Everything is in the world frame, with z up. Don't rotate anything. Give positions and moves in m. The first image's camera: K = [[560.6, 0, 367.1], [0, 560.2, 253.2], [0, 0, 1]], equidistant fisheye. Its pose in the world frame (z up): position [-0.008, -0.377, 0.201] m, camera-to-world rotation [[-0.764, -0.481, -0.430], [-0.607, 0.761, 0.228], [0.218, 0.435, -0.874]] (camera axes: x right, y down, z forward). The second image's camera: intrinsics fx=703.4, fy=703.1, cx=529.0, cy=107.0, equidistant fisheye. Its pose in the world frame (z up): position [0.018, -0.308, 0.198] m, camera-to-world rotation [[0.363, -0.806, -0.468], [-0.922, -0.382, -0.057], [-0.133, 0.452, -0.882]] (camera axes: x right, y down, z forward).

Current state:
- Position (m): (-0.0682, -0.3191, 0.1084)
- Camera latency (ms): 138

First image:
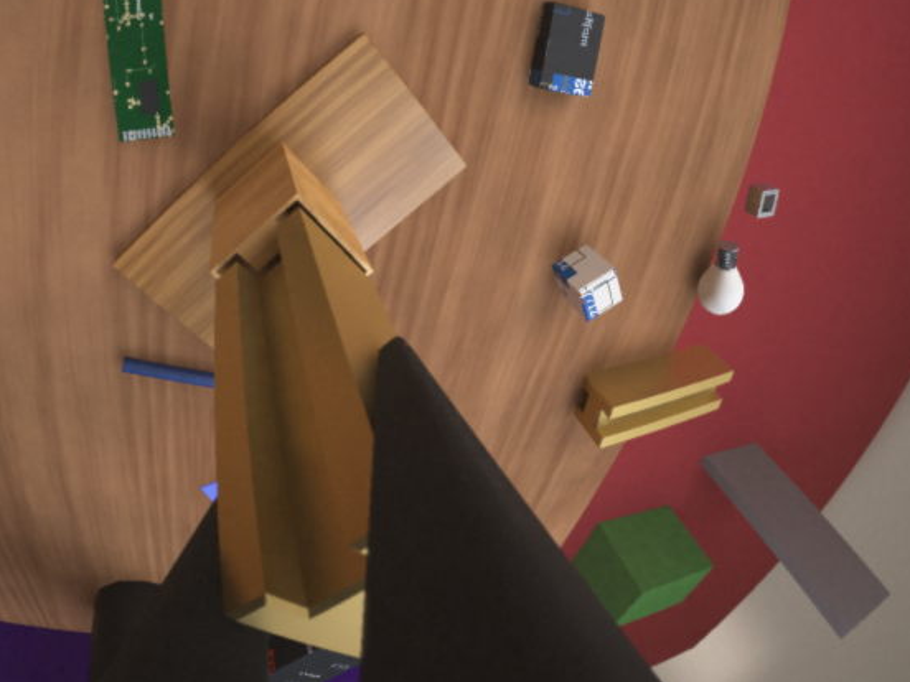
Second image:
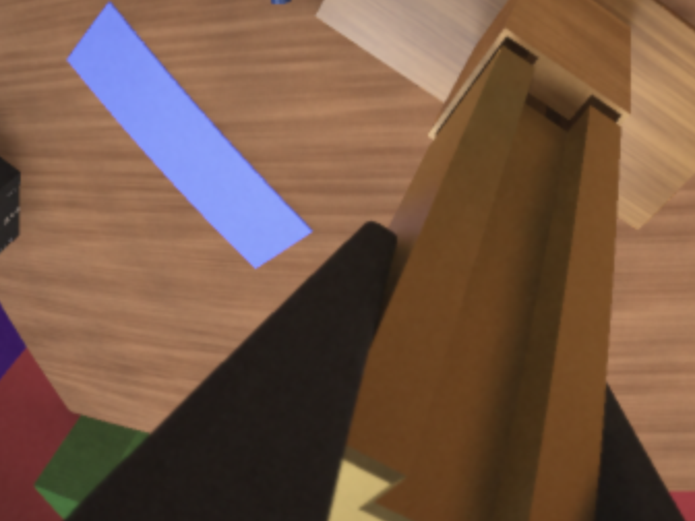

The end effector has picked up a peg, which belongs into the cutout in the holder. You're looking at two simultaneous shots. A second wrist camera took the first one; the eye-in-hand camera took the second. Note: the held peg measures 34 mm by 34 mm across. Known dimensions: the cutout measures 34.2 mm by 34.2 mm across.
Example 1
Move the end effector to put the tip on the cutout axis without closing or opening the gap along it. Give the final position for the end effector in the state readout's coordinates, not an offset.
(-0.0683, -0.3191, 0.1084)
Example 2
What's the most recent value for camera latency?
138 ms
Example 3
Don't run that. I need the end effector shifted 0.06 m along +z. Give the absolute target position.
(-0.0682, -0.3191, 0.1684)
